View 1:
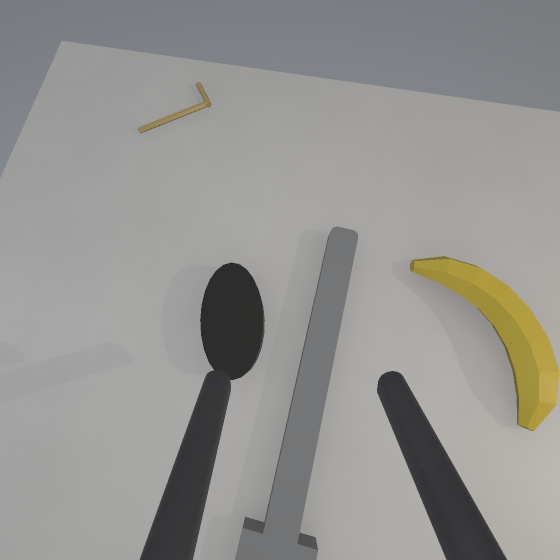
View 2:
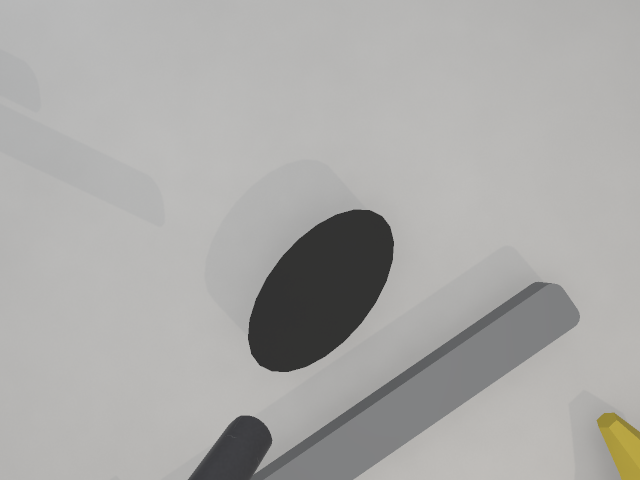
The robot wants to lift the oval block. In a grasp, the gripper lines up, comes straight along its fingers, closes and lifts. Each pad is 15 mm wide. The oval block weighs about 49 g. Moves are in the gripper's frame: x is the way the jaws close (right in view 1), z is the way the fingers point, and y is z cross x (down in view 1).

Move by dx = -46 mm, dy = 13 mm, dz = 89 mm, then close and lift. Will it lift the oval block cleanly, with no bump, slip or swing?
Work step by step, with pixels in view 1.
Open fingertips: (189, 312) and (276, 313)
Their height above the table: 10 mm
Way in: clear.
The fingers overlap it by 16 mm from their tips.
Width at the pads: 43 mm
Once gripped, the pads press on it head-on.
Weight: about 49 g
Center of mass: (233, 320)
The pads can hold that.
Answer: Yes
